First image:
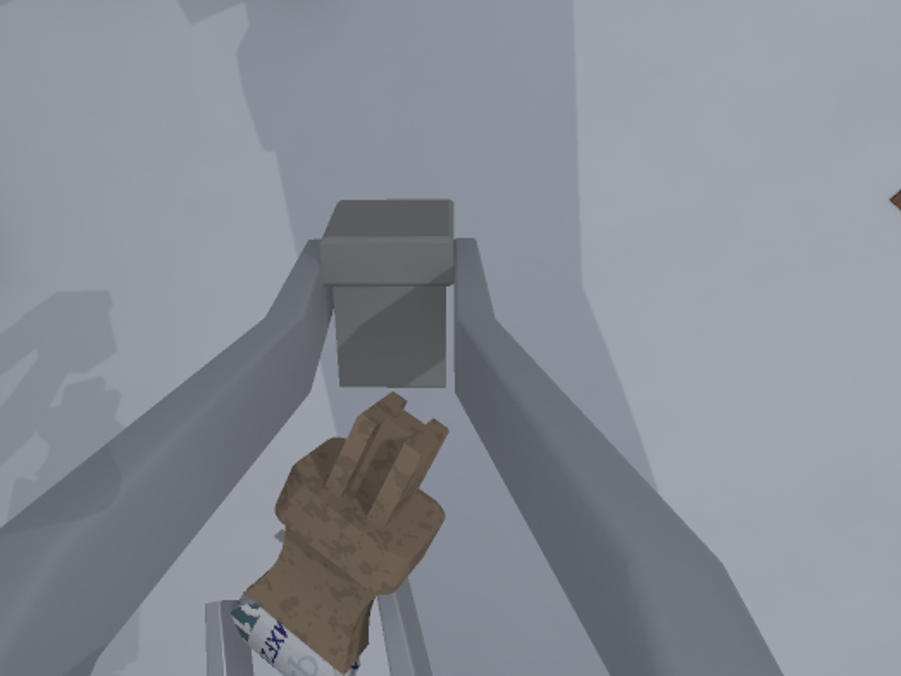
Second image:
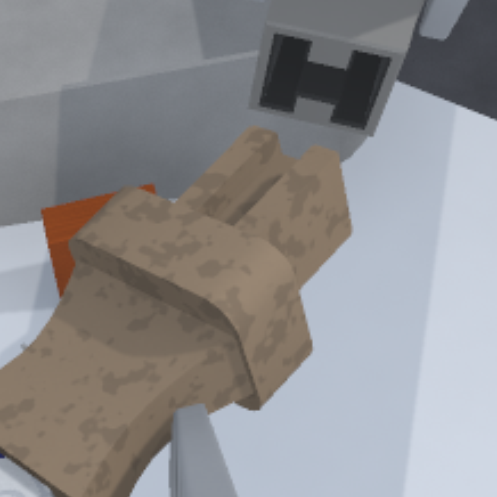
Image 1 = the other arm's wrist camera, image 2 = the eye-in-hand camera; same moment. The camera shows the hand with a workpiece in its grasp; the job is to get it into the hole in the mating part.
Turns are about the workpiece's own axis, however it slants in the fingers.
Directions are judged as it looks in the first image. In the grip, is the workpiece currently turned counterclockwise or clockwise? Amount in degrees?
Clockwise, 24°

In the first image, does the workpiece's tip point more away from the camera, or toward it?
Toward

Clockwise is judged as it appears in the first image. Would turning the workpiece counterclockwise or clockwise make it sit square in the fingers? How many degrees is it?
Counterclockwise, 24°
